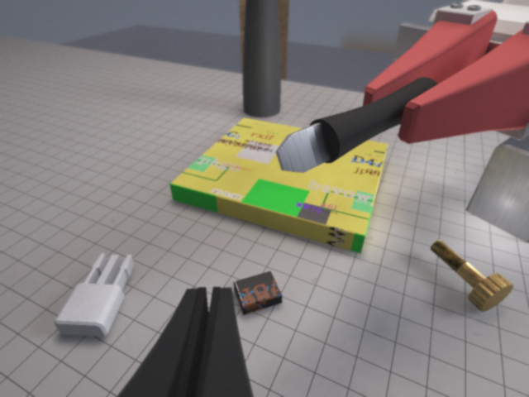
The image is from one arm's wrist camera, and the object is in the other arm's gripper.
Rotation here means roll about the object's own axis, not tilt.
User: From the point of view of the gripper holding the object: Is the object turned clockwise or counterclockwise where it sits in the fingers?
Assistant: Clockwise
